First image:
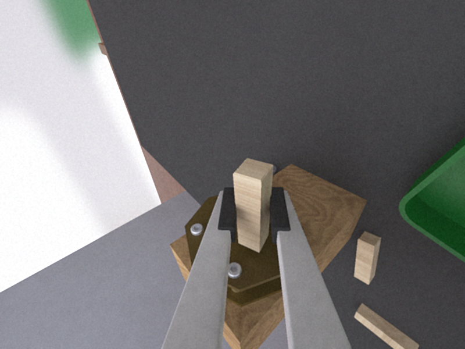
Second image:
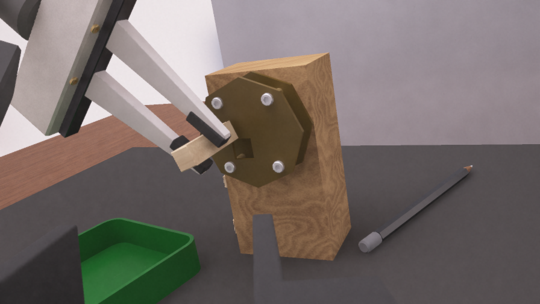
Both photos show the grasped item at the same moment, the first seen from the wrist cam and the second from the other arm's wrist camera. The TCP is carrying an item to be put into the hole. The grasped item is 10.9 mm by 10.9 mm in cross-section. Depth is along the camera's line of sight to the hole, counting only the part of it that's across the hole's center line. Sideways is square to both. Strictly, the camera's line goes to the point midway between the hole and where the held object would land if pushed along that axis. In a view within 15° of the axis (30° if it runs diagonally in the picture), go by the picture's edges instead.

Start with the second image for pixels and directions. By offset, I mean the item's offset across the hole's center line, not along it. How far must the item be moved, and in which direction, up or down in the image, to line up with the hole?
12.7 mm down
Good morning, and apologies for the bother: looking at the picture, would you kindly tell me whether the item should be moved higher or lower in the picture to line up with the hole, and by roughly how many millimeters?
Lower, by 12.7 mm
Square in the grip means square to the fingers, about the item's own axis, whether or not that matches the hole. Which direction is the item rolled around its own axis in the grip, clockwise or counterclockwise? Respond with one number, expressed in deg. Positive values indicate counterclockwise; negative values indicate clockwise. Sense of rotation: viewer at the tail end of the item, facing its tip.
-26
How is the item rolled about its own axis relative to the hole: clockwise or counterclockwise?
Counterclockwise
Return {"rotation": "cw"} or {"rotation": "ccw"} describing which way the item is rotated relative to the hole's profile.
{"rotation": "ccw"}
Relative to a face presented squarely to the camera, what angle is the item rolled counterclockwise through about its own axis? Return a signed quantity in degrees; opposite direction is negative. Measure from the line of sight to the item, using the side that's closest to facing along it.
-5
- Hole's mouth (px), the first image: (260, 224)
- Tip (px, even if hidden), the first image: (253, 239)
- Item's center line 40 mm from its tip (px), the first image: (253, 175)
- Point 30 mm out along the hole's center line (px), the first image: (261, 182)
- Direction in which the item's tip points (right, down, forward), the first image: [0.06, 0.79, 0.61]
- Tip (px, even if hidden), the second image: (226, 132)
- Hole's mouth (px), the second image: (242, 149)
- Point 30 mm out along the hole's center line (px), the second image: (216, 168)
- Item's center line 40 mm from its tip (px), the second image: (187, 156)
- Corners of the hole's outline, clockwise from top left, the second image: (230, 138), (250, 138), (254, 159), (235, 159)
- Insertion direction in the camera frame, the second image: [0.40, -0.33, 0.85]
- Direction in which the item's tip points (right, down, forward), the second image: [0.41, -0.33, 0.85]
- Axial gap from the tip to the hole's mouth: 0.0036 m
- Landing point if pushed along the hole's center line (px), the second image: (229, 130)
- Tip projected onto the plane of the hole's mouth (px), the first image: (253, 243)
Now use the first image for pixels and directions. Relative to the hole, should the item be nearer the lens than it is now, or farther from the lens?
Farther
